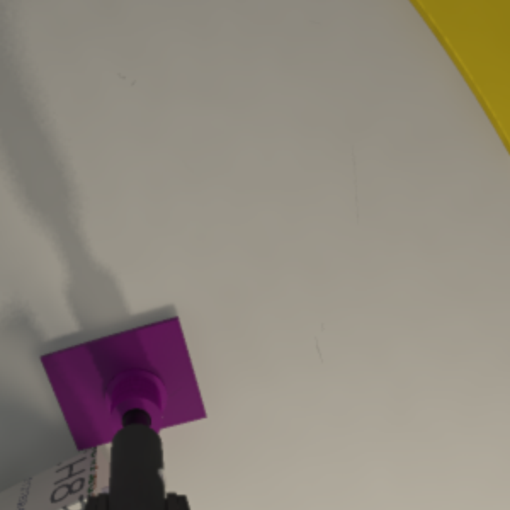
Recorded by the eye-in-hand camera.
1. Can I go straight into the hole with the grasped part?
Yes. It's lined up and straight, so guide it straight in.
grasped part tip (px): (136, 421)
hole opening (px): (136, 421)
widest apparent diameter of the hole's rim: 27 px
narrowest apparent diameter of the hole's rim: 24 px
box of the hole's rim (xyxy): [122, 409, 150, 433]
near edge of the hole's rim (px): (136, 409)
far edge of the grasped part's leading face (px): (136, 432)
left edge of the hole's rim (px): (122, 421)
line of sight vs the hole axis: 29 deg
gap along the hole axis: 0 mm
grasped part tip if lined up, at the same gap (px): (136, 421)
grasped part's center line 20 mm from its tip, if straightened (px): (136, 456)
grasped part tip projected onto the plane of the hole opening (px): (136, 421)
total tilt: 0 deg
